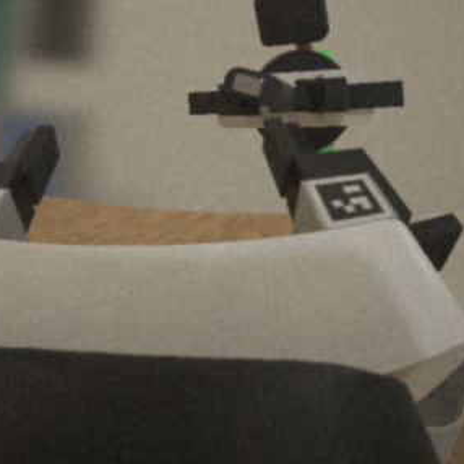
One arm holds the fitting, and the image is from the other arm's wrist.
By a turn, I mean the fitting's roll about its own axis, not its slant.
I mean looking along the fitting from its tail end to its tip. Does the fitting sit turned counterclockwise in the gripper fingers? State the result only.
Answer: Yes
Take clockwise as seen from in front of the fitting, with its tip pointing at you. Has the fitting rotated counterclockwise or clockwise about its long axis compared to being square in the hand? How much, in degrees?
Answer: Clockwise, 17°
